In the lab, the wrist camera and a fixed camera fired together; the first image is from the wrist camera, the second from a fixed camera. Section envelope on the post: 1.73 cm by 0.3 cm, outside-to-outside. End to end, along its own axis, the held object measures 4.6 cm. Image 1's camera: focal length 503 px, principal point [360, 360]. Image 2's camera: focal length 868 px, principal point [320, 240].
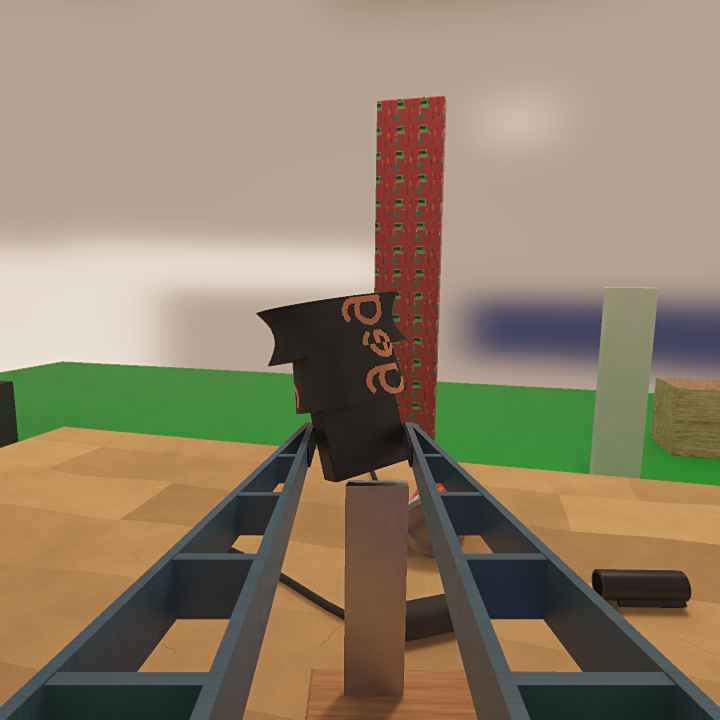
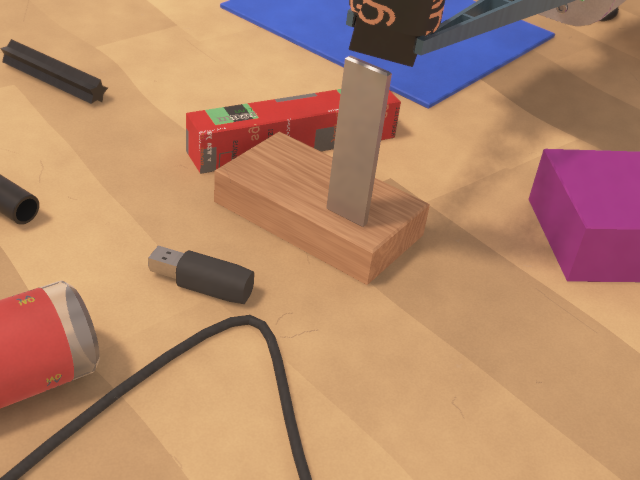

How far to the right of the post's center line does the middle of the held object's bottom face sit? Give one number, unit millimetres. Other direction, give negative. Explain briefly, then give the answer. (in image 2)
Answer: Bottom at [382, 51], post at [368, 64]
Gap along the axis ≈ 4.6 mm
Pushed straight on, it lands at [380, 63]
Its miss has a component of 11.6 px right
Scale that way ≈ 2.95 px/mm
Offset = 11.6 / 2.95 = 3.9 mm
=> +3.9

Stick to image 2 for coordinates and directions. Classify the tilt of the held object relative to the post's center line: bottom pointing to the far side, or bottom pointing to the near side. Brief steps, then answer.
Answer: If it were straight, the held object would be seen about 64° from end-on
It's seen about 50° from end-on
Its tail end leans 64 - 50 = 14° to the near side, so its bottom points to the far side
=> Far side

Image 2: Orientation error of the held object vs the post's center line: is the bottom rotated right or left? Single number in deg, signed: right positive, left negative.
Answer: -6

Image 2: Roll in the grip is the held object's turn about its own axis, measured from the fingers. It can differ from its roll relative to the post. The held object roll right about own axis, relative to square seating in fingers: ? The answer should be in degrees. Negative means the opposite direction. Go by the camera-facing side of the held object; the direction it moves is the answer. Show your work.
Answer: Across its bottom, its midline runs from [350, 42] to [414, 60]
Square in the fingers, that would run from [355, 34] to [409, 68]
So it's rolled about 26° right
=> +26

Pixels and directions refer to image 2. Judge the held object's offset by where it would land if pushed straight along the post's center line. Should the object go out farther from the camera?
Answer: No

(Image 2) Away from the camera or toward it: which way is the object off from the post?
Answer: away

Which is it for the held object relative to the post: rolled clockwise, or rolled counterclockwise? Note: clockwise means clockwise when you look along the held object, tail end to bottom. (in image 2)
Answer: Counterclockwise
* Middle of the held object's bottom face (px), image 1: [367, 469]
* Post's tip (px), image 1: [377, 481]
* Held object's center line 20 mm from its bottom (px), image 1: [351, 396]
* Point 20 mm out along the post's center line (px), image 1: [378, 410]
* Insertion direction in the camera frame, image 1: [-0.01, 0.99, 0.15]
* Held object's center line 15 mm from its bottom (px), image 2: [392, 16]
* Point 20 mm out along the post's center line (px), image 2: [376, 8]
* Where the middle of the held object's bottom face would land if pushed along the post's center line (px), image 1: [367, 485]

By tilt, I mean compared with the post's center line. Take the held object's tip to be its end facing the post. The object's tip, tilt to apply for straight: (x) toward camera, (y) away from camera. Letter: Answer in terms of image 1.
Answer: y

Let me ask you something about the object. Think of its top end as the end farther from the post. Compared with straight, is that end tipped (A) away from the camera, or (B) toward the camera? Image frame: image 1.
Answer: A
